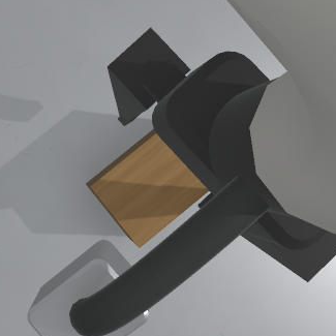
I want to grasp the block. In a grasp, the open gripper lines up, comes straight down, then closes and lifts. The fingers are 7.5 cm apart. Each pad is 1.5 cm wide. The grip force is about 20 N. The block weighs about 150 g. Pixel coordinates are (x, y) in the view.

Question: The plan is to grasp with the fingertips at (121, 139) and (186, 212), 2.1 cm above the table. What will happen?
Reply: It's held firmly, and lifts cleanly.
